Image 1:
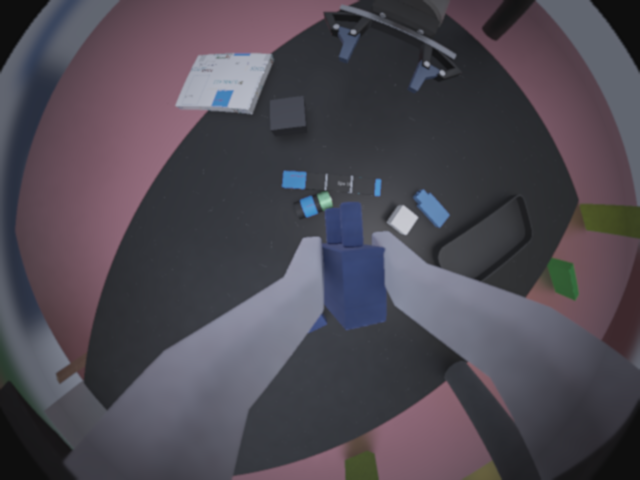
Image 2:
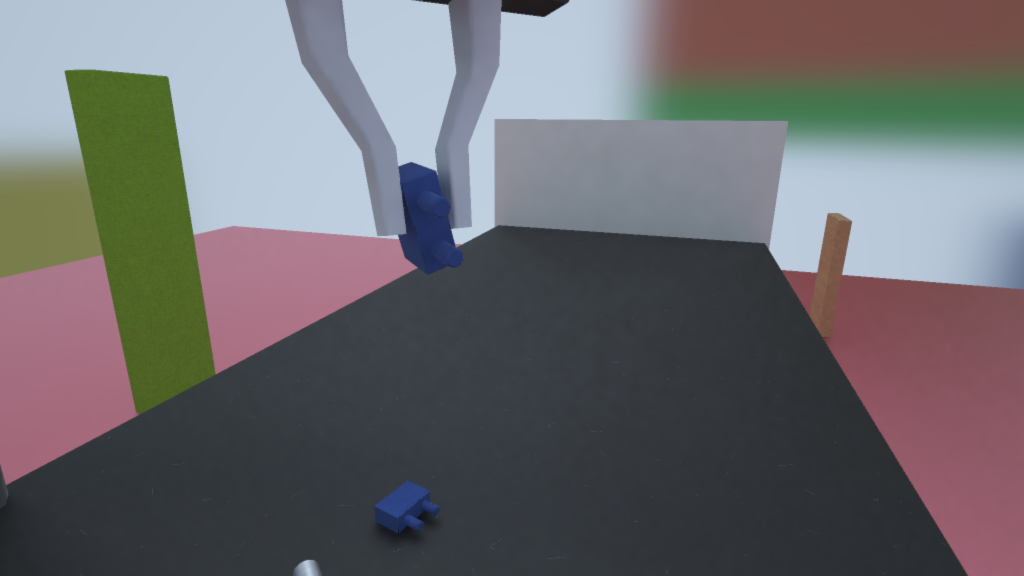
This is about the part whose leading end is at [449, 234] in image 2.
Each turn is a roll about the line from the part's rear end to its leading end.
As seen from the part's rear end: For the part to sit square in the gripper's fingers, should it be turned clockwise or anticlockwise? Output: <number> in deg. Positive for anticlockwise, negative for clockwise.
16

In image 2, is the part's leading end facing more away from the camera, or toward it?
toward
